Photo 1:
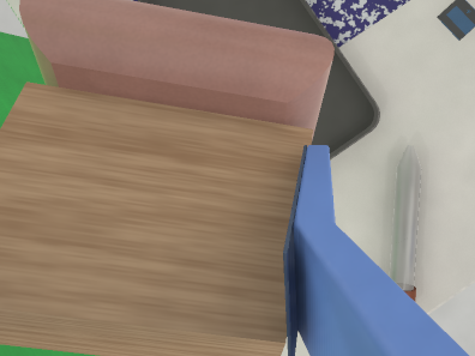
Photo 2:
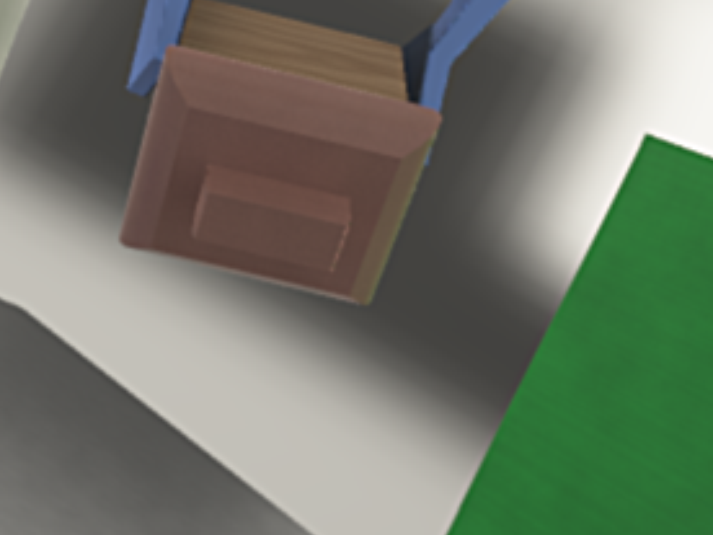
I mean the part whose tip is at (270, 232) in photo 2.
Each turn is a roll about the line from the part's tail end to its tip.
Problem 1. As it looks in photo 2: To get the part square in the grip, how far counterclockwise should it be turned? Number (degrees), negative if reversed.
-11.2
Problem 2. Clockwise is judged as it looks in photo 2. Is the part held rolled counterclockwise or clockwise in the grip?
Counterclockwise
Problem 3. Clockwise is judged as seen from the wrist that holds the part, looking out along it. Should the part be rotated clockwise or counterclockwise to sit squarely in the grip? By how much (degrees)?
11.2° counterclockwise
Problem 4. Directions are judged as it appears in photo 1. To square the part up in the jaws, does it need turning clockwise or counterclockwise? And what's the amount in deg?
11.2° counterclockwise
